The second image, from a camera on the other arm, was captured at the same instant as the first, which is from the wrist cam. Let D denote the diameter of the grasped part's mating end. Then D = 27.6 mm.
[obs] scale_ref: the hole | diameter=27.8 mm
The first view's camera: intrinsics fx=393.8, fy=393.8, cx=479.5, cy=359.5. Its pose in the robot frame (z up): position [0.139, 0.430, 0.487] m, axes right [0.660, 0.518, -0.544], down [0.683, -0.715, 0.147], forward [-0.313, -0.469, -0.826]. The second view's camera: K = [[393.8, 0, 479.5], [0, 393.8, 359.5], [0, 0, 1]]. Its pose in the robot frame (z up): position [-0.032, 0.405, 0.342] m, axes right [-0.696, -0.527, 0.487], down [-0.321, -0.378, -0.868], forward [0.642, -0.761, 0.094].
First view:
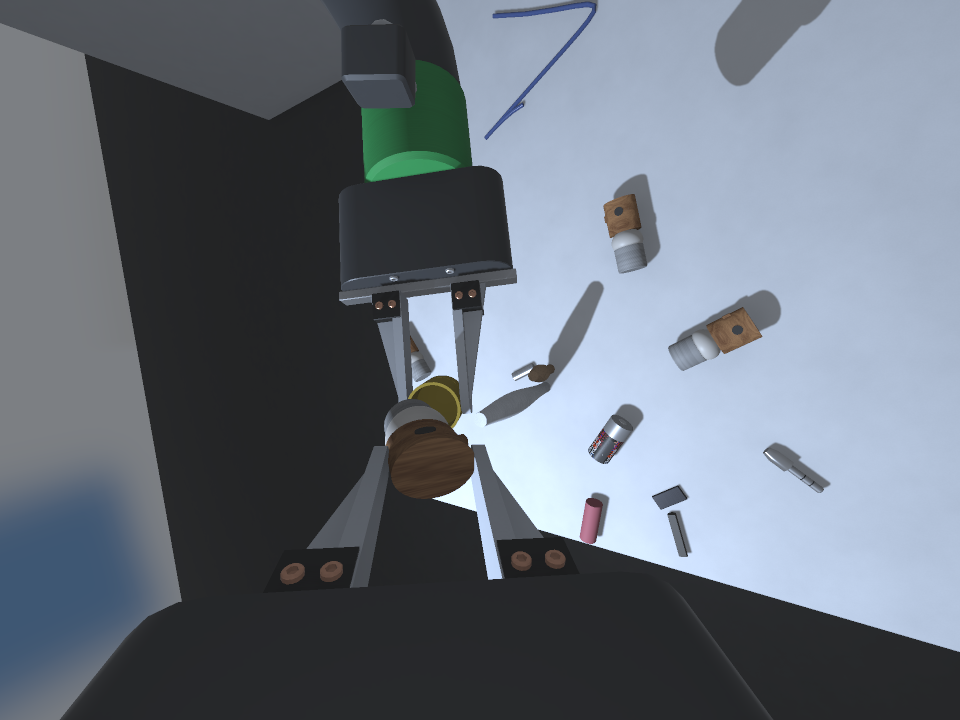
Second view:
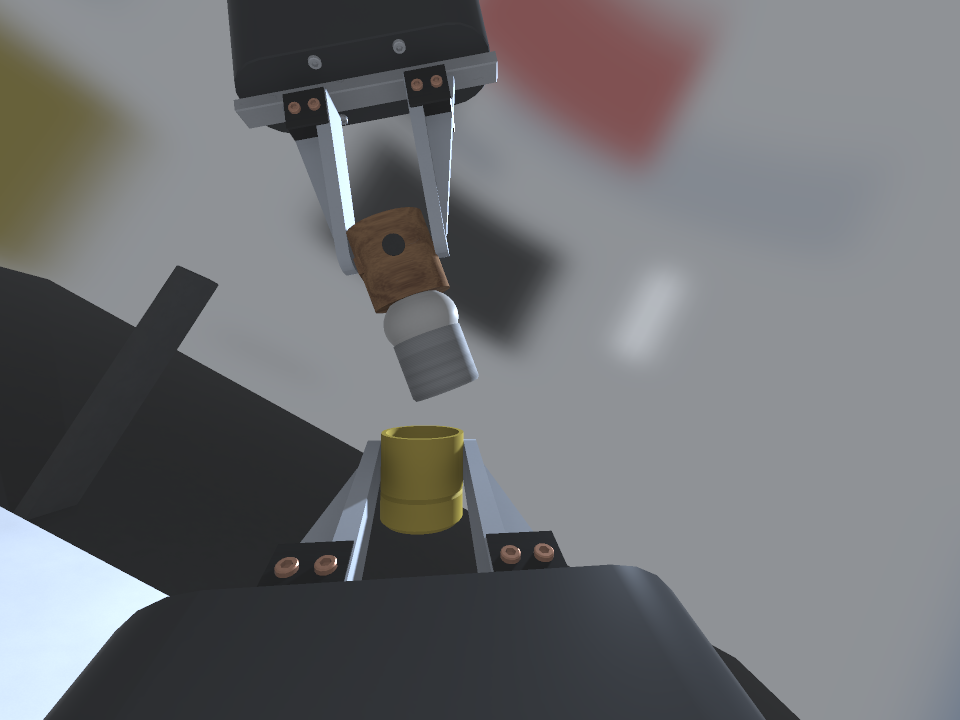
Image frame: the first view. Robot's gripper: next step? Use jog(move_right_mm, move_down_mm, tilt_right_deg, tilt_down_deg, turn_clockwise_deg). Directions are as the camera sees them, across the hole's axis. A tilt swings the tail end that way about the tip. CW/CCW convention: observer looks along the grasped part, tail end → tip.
jog(8.8, -4.7, -21, 1, 0)
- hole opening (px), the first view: (433, 409)
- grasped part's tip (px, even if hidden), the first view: (410, 424)
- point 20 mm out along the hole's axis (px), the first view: (425, 417)
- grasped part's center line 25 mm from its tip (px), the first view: (417, 436)
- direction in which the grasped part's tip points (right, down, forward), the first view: [-0.29, -0.07, 0.95]
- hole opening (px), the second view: (422, 431)
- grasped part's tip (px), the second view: (447, 389)
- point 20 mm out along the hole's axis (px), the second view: (423, 379)
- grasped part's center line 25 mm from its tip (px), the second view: (424, 330)
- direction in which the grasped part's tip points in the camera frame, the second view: [0.35, 0.94, 0.01]
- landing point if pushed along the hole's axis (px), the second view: (446, 429)
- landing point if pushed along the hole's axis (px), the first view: (417, 417)
